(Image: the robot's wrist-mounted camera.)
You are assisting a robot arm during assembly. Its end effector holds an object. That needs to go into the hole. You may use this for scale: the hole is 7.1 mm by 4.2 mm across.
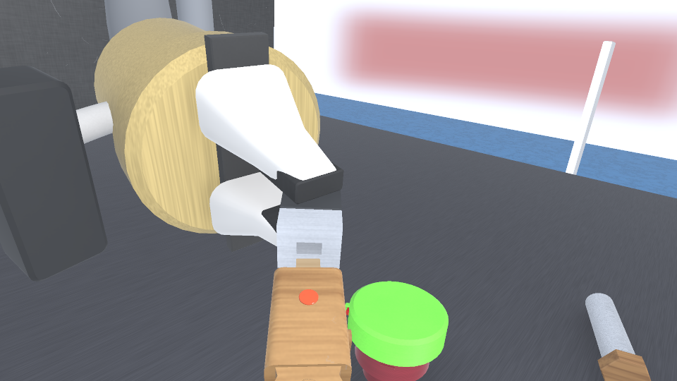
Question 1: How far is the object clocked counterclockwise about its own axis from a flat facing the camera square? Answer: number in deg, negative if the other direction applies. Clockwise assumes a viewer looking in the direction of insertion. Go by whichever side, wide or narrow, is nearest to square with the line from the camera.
-2
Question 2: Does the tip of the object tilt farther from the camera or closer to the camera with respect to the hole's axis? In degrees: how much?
1° closer
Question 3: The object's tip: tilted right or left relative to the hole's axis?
left
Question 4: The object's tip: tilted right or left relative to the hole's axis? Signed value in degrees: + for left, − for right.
2
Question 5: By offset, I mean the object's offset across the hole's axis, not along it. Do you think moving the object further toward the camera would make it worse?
No
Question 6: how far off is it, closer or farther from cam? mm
farther, 2.6 mm
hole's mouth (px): x=309, y=248
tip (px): x=308, y=263
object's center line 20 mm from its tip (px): x=307, y=322
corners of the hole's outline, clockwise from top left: x=296, y=242, x=322, y=243, x=321, y=254, x=296, y=253
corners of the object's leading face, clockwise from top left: x=296, y=258, x=320, y=258, x=319, y=268, x=296, y=267
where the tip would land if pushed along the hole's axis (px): x=308, y=255
